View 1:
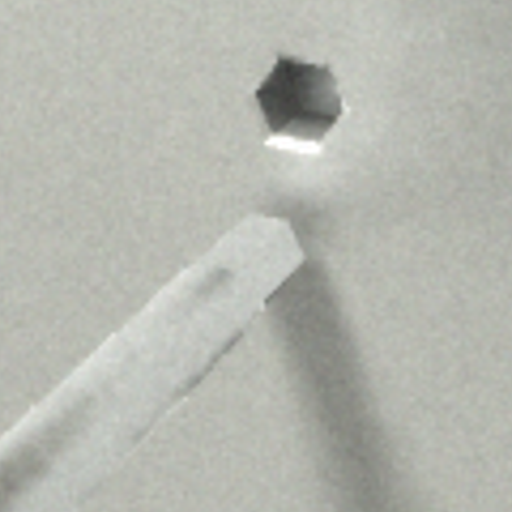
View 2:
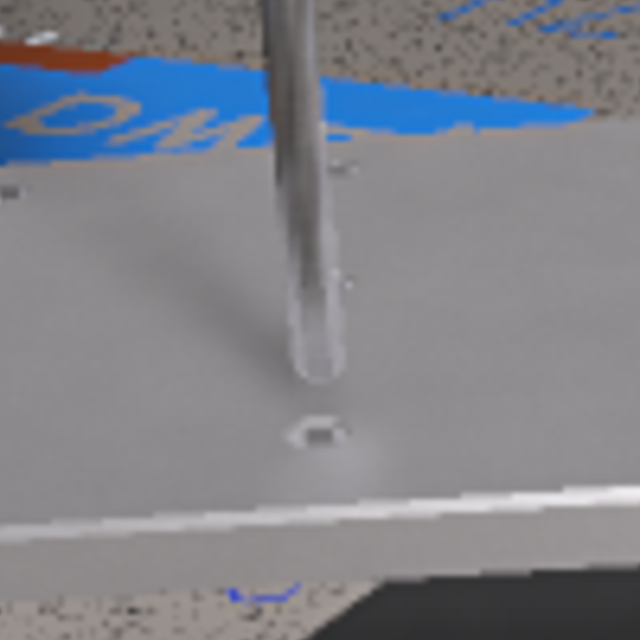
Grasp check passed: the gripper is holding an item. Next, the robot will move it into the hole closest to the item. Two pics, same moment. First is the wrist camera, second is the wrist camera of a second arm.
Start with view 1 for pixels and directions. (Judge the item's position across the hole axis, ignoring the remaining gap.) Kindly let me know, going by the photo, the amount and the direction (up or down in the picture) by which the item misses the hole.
Down, 8.9 mm
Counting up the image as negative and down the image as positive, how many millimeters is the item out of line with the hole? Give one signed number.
+8.9 mm
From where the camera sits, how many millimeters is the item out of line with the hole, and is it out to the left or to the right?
1.0 mm, to the left
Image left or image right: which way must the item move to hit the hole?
Image right
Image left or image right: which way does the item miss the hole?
Image left
